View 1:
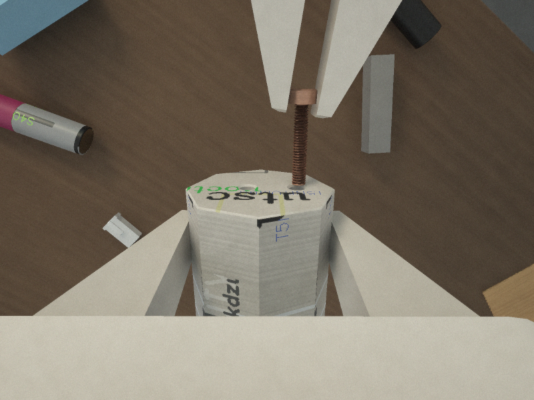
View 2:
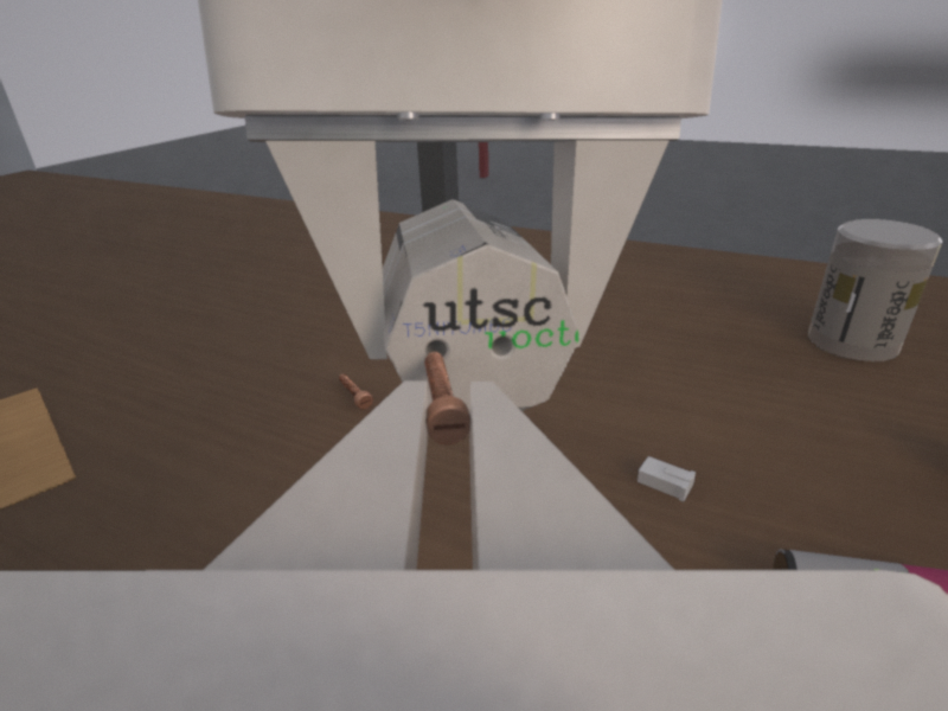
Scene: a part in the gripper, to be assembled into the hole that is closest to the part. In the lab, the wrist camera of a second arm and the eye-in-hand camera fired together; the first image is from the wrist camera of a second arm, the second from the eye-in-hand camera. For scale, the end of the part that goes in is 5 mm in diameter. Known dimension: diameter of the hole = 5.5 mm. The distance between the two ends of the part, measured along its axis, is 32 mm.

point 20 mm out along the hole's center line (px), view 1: (299, 128)
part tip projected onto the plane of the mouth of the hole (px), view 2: (433, 359)
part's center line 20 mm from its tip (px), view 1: (300, 126)
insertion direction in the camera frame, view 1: [-0.01, 0.94, 0.34]
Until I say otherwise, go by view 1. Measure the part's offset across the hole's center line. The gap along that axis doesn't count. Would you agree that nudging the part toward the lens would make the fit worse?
No
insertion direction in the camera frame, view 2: [-0.16, -0.41, 0.90]
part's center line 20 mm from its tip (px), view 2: (443, 399)
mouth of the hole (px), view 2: (436, 351)
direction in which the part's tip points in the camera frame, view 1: [-0.01, 0.94, 0.33]
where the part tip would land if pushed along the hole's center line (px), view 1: (298, 185)
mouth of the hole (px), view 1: (296, 187)
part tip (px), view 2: (433, 360)
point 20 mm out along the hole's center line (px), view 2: (446, 387)
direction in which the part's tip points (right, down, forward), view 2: [-0.16, -0.42, 0.89]
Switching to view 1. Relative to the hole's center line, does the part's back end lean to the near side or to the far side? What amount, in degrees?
1° to the far side
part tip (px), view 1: (298, 183)
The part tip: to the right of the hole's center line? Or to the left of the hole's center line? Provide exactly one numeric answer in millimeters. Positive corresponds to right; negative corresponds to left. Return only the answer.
+0.5
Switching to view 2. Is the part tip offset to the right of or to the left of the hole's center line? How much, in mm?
1.3 mm left
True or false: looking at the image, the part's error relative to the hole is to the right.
False
